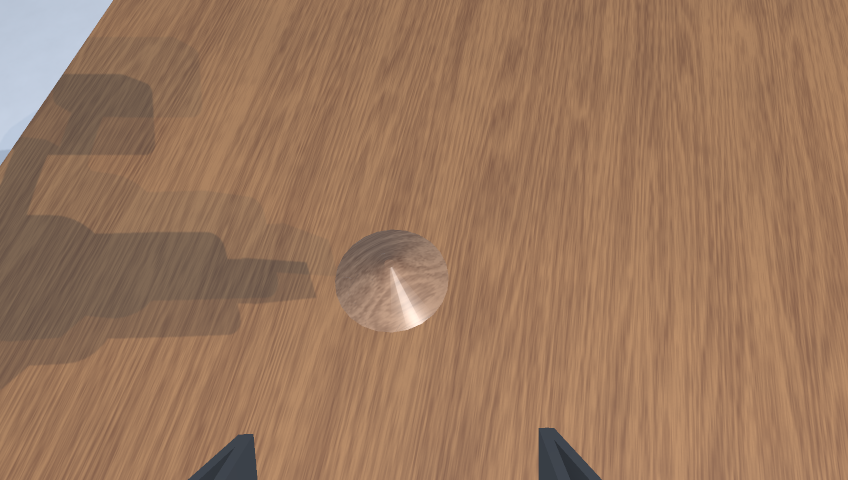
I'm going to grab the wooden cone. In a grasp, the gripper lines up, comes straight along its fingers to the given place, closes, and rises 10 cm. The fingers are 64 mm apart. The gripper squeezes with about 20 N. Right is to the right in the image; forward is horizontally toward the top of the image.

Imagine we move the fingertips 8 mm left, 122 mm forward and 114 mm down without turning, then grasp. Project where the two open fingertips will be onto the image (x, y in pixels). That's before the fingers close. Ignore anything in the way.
(338, 242) and (466, 238)

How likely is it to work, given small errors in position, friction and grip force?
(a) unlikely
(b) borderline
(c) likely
a

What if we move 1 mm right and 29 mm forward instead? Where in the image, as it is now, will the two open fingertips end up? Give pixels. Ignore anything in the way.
(278, 340) and (532, 334)
